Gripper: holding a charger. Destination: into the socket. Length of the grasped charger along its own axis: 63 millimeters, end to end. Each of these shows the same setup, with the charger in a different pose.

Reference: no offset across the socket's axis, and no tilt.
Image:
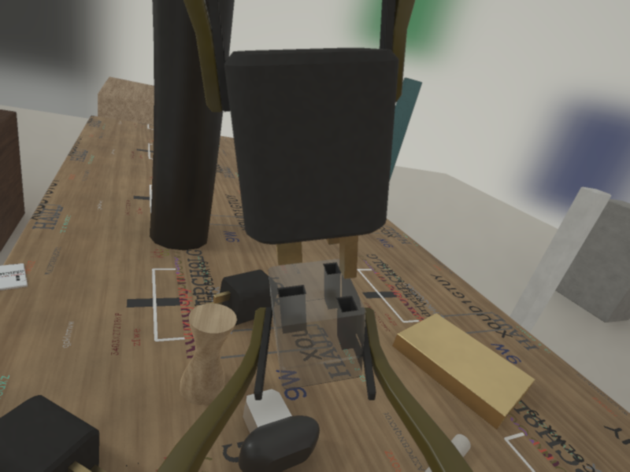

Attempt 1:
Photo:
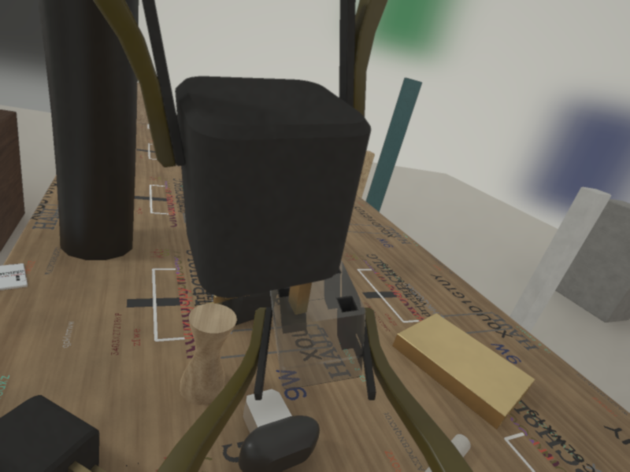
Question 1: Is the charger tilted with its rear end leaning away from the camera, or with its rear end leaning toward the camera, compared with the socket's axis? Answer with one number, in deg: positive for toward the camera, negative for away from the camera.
9

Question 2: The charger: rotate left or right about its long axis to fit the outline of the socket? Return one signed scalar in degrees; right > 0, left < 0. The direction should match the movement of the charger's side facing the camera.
-13

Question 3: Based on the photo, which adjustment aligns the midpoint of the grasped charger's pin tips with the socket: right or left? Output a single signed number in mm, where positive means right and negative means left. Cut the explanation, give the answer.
18.3

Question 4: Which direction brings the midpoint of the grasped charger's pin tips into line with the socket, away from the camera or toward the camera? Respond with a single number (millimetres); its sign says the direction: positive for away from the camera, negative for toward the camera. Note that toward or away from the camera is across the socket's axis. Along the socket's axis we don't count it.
3.7

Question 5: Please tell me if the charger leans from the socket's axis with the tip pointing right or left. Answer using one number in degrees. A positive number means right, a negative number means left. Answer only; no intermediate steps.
-8
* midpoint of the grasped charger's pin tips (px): (259, 289)

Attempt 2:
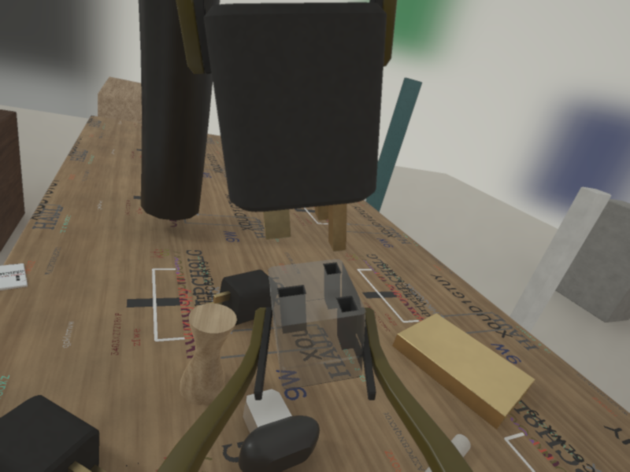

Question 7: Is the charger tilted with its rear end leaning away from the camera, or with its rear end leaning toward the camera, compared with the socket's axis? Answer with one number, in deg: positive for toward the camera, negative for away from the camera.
0

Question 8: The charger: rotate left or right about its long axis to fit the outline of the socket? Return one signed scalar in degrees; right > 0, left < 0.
0

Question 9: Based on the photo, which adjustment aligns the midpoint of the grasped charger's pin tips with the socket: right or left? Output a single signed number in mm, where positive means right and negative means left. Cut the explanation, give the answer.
3.4

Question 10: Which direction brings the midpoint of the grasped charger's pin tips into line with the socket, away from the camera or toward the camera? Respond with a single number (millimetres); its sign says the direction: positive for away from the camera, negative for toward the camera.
-1.0

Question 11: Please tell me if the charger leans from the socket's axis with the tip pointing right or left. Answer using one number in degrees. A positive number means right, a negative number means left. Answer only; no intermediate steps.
0
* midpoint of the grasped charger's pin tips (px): (300, 233)

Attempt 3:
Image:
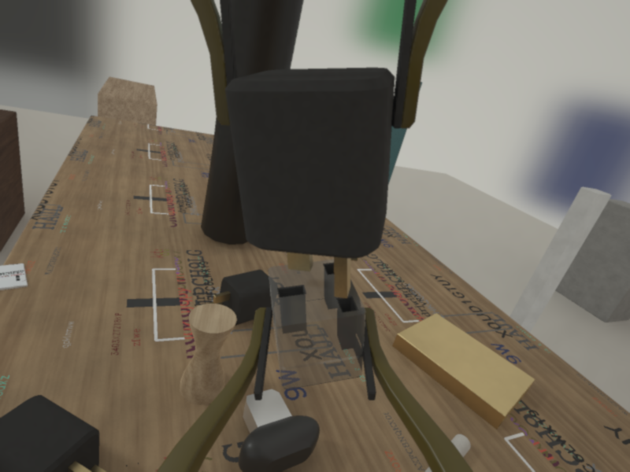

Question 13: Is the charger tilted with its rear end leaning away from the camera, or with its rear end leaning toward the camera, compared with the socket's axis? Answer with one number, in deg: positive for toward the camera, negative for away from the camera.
0

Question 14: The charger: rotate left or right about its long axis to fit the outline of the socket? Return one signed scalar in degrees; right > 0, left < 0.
25

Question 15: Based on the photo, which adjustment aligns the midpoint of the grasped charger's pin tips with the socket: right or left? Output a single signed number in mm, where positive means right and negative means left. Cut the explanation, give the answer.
-3.2

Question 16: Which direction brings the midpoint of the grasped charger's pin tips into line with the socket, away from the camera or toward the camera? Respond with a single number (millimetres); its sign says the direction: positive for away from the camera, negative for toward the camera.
-1.6

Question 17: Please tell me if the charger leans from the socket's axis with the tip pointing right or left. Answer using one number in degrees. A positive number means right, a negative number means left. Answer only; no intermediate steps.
1
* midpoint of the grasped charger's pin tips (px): (321, 270)

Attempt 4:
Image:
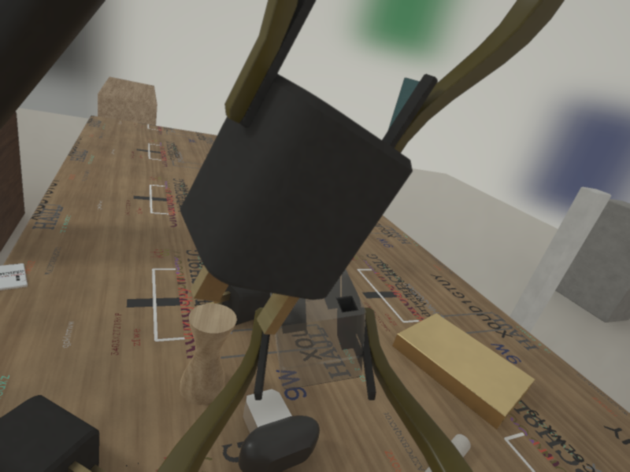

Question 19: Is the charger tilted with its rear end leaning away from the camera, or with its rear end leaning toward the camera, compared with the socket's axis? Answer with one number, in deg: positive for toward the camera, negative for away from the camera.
-4

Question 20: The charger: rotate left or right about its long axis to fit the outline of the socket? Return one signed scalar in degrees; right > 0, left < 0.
-20

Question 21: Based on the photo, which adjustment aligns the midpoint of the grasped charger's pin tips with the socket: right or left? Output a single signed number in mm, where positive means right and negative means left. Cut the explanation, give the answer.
28.2

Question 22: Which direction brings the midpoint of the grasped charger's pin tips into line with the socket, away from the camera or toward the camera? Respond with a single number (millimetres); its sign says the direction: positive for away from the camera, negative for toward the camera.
12.1

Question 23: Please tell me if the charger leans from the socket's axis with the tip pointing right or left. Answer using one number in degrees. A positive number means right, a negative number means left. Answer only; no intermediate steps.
-34
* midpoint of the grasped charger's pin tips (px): (226, 300)

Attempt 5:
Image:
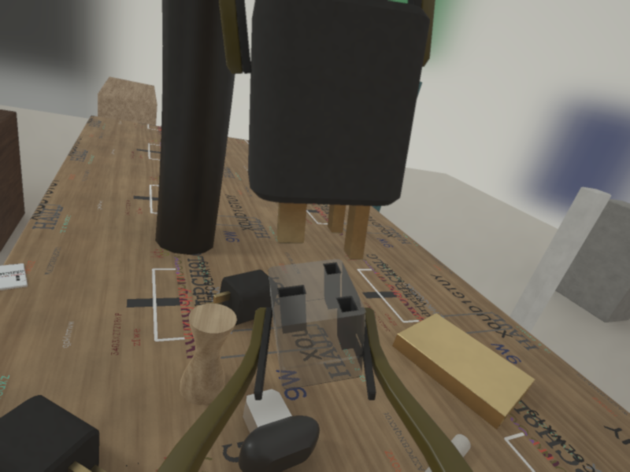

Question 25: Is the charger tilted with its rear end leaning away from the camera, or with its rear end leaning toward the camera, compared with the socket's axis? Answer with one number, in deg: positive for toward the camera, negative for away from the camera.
-8

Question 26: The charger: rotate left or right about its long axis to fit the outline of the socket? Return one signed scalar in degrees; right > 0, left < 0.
0

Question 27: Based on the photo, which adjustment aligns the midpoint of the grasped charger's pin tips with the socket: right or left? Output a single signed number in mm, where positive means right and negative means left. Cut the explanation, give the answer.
-0.8

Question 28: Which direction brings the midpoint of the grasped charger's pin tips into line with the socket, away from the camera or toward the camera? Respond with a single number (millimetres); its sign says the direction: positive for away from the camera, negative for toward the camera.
5.3

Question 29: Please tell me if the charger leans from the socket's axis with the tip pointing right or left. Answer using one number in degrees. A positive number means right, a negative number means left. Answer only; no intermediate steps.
-6
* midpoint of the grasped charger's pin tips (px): (313, 241)

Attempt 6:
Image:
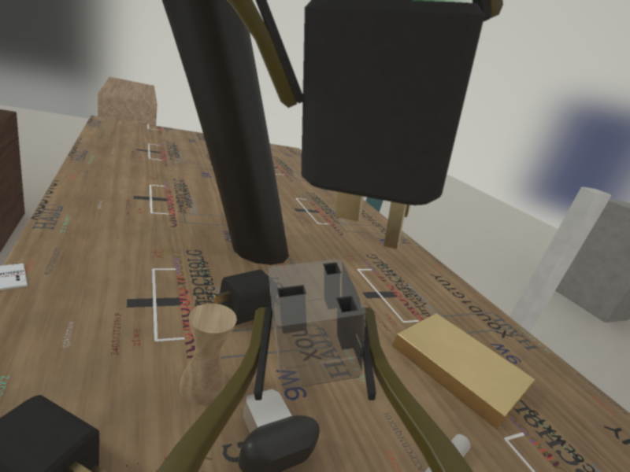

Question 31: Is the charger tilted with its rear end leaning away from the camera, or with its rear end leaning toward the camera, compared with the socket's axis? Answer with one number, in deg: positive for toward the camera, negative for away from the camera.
3

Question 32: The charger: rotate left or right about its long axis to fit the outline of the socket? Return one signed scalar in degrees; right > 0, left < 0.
31

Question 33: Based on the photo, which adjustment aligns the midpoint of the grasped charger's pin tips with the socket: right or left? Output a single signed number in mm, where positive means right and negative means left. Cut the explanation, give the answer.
-19.3

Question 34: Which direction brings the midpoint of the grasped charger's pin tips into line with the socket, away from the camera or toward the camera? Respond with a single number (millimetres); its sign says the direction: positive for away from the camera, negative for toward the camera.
-7.9

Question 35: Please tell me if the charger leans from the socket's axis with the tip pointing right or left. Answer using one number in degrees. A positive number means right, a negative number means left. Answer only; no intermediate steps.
-4
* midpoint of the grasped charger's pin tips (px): (369, 221)

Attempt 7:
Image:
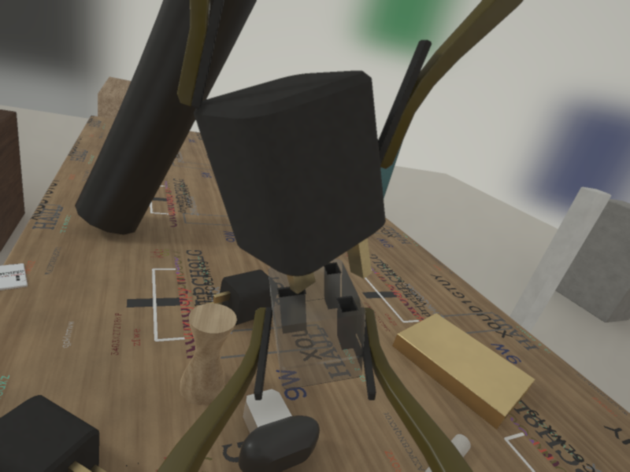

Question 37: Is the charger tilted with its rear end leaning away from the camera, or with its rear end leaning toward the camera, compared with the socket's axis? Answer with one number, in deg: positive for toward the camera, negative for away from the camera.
1

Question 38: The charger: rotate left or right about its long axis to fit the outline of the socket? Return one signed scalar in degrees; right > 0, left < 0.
-29

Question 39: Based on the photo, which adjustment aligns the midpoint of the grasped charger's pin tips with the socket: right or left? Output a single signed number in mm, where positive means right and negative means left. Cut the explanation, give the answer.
-2.6

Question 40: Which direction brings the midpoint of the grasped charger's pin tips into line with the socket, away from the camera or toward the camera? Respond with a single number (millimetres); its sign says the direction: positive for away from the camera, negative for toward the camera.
-1.5

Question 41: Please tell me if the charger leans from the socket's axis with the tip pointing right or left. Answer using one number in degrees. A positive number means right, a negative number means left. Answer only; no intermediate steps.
9
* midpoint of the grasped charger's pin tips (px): (319, 275)
